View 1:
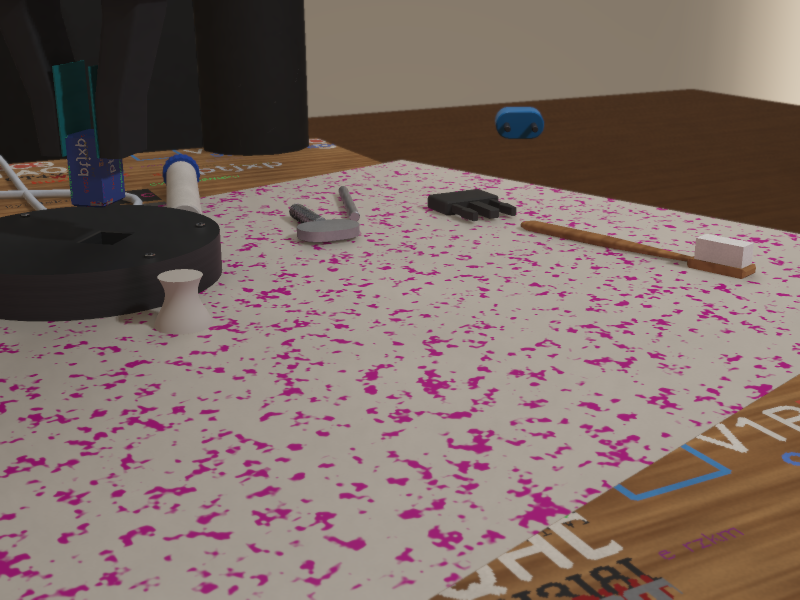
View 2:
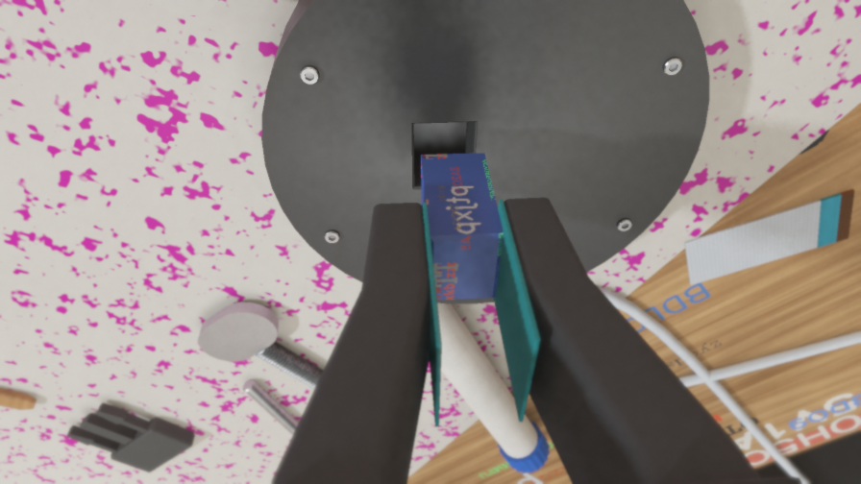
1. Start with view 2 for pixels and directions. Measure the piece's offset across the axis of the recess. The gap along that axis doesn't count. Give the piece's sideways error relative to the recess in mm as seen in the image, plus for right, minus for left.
+0.7 mm

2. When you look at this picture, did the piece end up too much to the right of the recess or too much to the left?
right

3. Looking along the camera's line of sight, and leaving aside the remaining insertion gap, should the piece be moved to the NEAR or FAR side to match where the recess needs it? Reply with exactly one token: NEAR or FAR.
FAR

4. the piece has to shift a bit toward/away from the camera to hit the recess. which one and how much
away, 2.5 mm

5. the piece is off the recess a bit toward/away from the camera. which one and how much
toward, 2.5 mm
